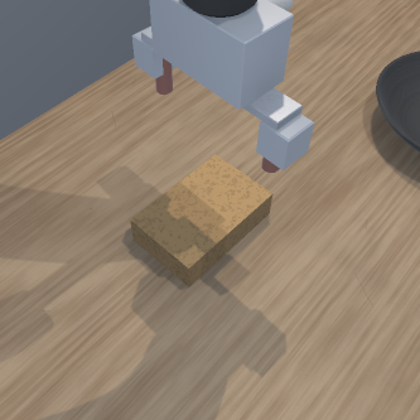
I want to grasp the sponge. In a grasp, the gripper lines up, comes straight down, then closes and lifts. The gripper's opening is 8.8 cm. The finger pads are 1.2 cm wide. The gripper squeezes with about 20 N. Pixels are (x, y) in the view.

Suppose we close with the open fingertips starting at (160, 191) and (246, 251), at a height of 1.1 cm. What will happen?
It's held firmly, and lifts cleanly.
